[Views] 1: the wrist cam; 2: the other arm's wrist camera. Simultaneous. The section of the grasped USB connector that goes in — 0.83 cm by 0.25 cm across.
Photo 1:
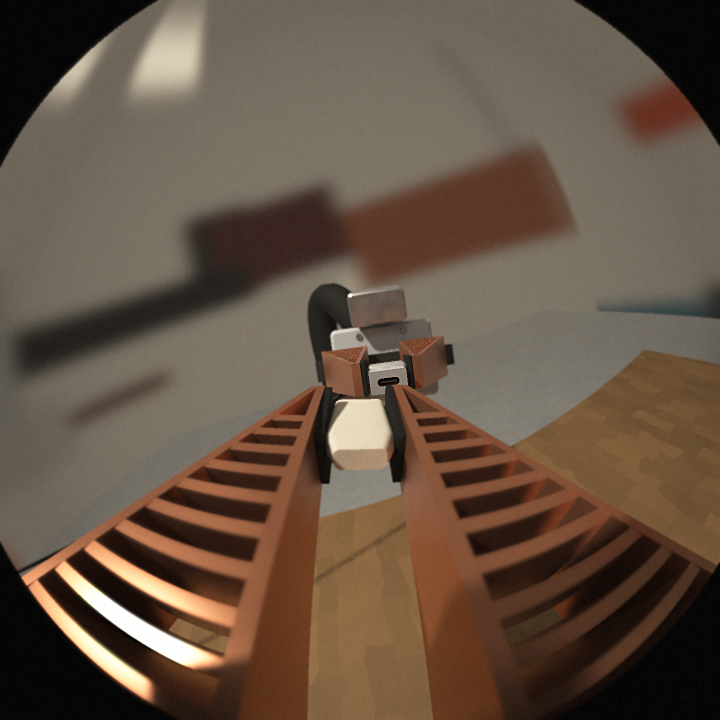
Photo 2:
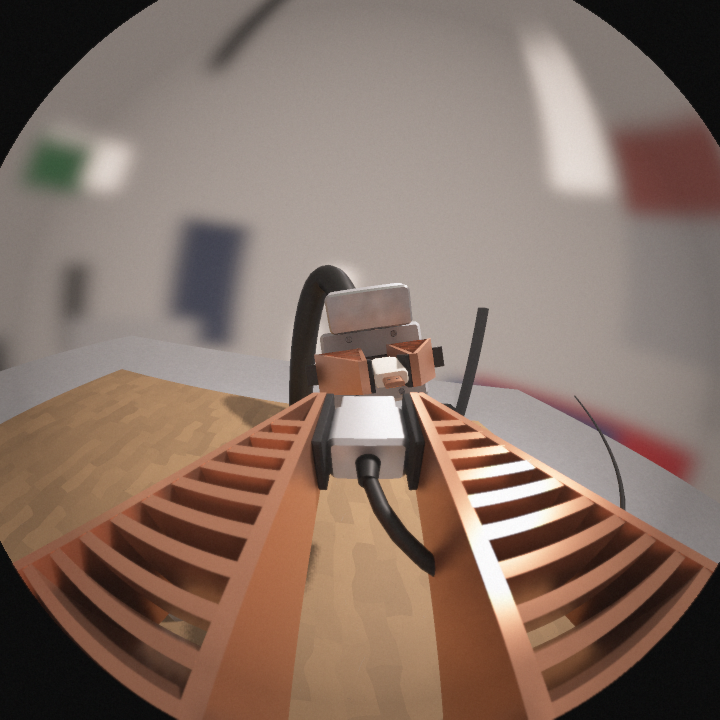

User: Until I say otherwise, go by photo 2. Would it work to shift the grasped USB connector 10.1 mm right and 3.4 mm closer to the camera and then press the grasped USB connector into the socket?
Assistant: No. That move goes the wrong way. Swing the grasped USB connector's back end 5 degrees right and 5 degrees closer to the camera, pivoting on its tip. Turn it 7 degrees counterclockwise, as seen from its back end. Move the grasped USB connector 10.1 mm left and 3.4 mm closer to the camera. Then guide it straight in.
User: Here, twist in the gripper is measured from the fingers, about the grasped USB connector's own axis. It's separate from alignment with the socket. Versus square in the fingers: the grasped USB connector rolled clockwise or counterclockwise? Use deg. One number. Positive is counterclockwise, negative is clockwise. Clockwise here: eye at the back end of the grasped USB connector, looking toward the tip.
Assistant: 0
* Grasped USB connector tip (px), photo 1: (359, 402)
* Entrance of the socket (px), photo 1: (388, 381)
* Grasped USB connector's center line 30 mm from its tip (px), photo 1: (360, 444)
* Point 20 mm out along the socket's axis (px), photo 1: (390, 390)
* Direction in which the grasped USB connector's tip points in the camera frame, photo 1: [-0.03, -0.12, 0.99]
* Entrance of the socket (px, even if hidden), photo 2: (368, 410)
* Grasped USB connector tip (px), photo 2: (394, 384)
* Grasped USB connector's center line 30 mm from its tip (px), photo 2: (384, 365)
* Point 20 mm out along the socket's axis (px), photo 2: (368, 383)
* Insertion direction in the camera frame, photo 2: [-0.01, 0.31, -0.95]
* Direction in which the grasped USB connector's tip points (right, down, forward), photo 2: [0.07, 0.22, -0.97]
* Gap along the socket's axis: 23.3 mm
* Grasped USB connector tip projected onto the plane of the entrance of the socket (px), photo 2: (401, 415)
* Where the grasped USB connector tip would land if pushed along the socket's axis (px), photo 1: (364, 389)
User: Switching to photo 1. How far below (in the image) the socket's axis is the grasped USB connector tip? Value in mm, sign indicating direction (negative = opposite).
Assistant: 3.5
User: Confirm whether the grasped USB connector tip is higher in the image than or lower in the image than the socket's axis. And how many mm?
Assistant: Lower, 3.5 mm
